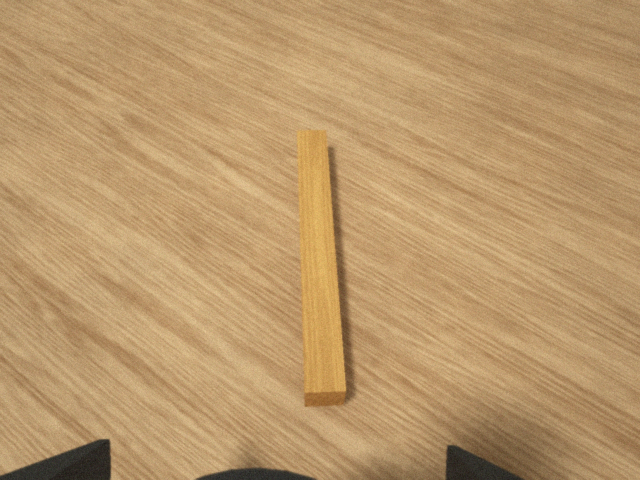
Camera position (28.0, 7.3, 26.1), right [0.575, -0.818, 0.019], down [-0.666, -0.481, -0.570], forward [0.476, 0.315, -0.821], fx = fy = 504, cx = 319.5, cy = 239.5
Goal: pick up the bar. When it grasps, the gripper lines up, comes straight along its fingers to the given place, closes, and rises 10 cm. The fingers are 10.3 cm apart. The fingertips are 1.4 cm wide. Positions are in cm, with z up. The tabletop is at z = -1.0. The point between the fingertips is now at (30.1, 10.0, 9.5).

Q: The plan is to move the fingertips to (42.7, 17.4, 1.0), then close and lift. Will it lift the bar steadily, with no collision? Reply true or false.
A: true

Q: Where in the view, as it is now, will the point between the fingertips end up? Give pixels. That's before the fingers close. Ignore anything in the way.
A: (315, 233)

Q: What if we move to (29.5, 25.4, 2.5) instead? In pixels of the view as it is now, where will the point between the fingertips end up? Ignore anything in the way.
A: (39, 314)

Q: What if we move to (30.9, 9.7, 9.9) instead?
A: (302, 440)

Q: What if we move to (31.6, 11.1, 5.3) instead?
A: (284, 434)

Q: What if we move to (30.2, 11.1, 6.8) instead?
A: (260, 455)

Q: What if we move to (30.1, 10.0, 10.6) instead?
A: (276, 454)

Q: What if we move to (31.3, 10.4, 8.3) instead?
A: (292, 429)
